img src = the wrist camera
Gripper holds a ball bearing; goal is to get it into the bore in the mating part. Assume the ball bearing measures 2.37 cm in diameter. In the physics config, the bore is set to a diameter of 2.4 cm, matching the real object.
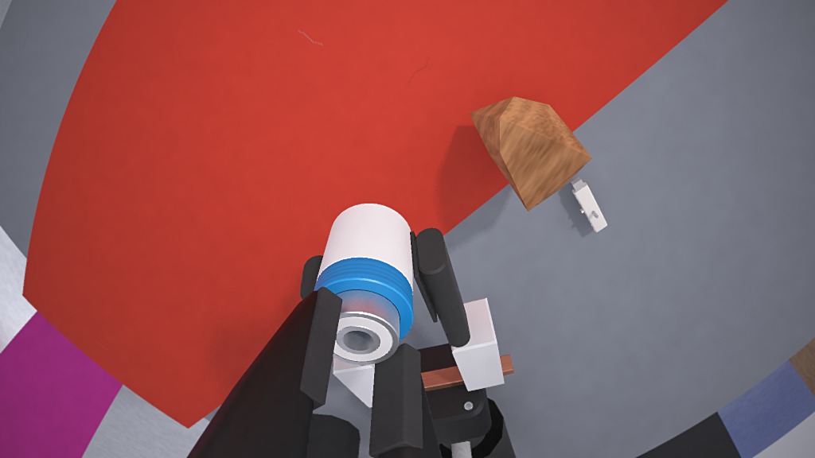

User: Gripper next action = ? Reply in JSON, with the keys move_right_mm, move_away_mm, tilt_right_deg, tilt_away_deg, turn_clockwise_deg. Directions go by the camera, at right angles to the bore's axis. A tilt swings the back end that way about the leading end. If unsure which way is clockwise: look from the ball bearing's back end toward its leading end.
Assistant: {"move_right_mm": 0.0, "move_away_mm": 0.0, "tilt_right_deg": 0, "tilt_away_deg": 0, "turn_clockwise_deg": 0}
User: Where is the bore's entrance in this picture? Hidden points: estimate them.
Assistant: [360, 318]
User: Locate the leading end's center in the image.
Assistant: [360, 318]
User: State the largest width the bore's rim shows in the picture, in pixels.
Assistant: 78 px
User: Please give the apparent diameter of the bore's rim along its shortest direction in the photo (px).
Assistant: 53 px
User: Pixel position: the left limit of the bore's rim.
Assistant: [322, 313]
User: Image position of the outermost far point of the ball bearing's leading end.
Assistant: [357, 343]
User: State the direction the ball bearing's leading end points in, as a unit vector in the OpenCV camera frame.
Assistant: [0.00, -0.55, 0.84]
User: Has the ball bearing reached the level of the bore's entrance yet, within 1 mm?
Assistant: Yes
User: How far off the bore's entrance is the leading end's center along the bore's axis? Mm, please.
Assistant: 0.2 mm
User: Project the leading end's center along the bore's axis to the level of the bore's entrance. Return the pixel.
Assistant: [360, 318]
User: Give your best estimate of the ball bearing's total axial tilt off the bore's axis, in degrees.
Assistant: 0°
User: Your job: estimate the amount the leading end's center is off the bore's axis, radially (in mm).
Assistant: 0.0 mm
